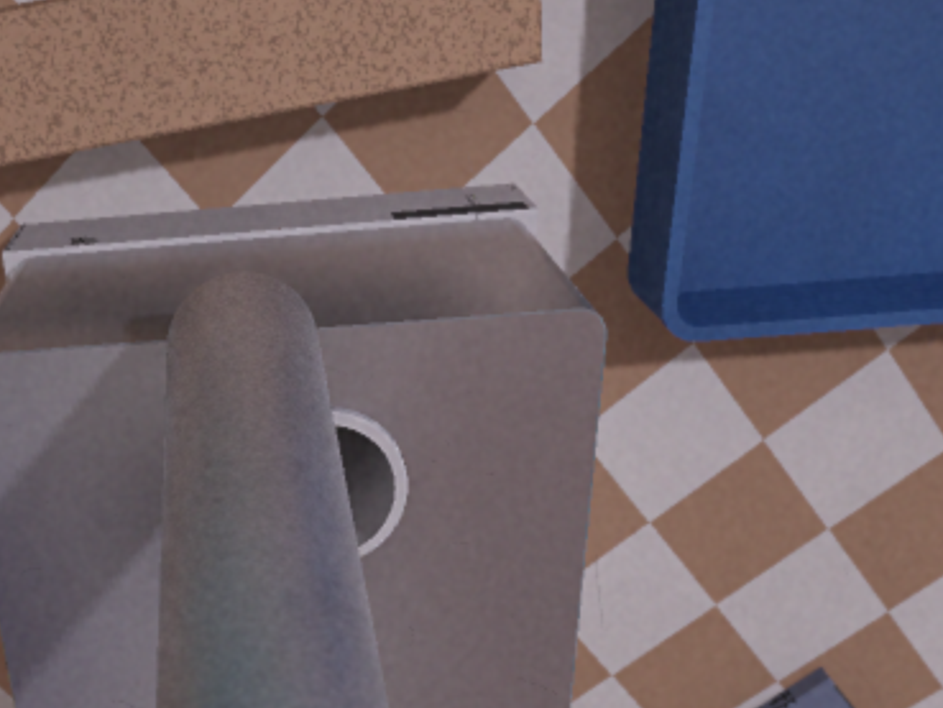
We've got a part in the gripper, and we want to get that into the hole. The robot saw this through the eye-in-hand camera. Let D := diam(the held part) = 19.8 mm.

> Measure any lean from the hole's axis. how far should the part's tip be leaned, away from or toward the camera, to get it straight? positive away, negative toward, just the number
+7°
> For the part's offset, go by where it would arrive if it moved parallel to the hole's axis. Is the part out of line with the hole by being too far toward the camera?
Yes
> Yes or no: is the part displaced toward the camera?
Yes
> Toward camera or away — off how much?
23.8 mm toward the camera.
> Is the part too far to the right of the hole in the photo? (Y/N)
N
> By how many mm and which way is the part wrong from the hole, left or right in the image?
9.9 mm left
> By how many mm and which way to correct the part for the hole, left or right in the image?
9.9 mm right
